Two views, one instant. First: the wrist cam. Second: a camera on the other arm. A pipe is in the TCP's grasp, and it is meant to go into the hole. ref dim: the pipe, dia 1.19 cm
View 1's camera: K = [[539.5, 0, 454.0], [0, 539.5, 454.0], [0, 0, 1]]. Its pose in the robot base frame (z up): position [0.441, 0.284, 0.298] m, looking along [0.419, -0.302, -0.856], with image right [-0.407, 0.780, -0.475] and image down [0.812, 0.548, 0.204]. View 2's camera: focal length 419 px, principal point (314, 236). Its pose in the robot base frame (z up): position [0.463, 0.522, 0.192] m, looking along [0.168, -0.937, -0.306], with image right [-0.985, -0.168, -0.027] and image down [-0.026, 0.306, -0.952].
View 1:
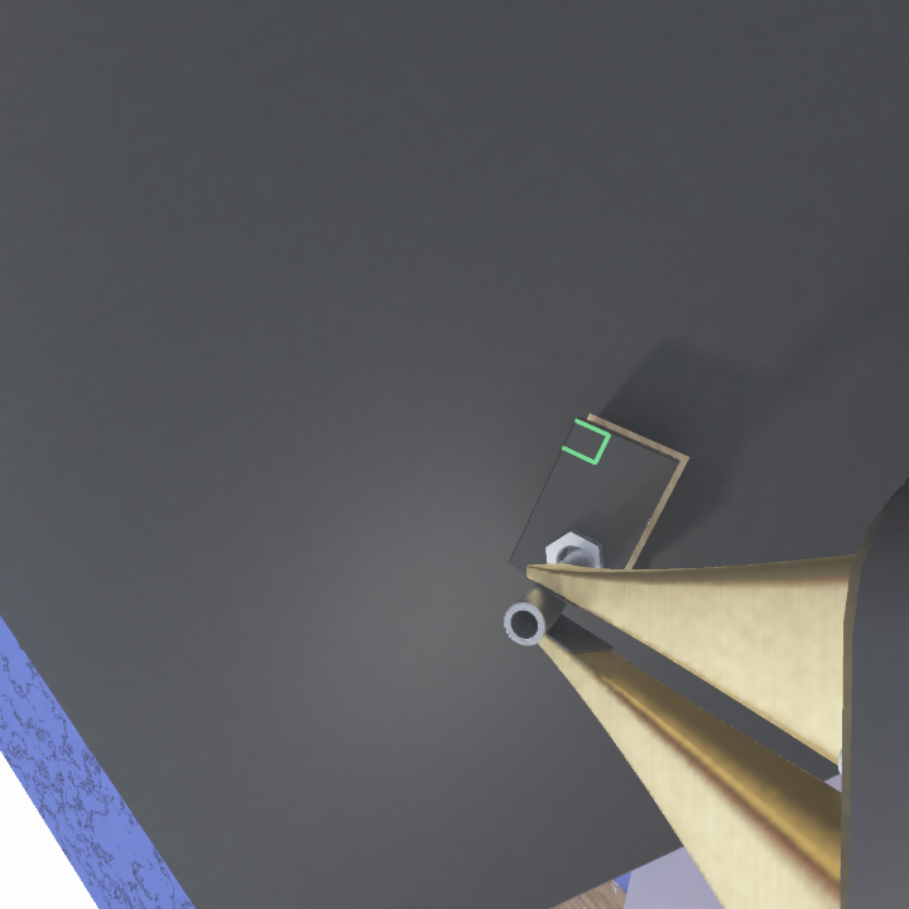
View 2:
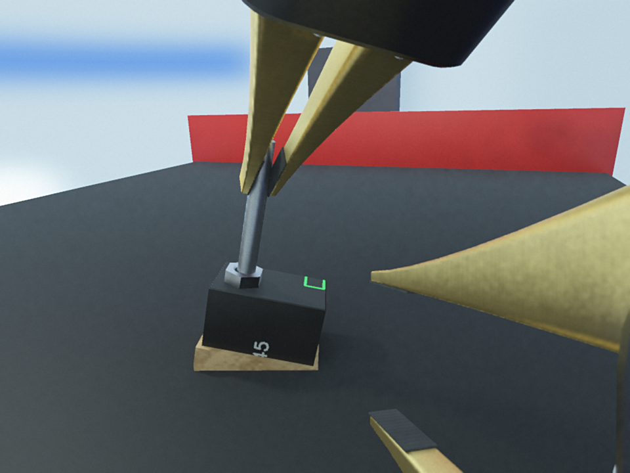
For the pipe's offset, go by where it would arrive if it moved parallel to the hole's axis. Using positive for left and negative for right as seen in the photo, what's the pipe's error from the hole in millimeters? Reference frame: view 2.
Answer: -1.2 mm
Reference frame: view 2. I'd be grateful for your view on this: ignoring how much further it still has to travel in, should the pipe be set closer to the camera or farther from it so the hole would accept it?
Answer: farther
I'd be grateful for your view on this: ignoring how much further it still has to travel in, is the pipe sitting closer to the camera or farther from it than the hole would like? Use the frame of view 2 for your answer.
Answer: closer
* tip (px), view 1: (580, 563)
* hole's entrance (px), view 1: (572, 562)
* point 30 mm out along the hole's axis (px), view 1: (556, 577)
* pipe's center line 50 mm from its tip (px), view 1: (552, 593)
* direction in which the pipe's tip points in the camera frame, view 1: [0.40, -0.02, 0.92]
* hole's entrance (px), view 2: (244, 269)
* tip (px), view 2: (246, 270)
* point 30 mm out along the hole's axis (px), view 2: (251, 226)
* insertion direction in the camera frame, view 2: [-0.19, 0.93, 0.31]
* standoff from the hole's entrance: 1.3 mm
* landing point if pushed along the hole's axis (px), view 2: (246, 271)
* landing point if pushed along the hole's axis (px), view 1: (581, 562)
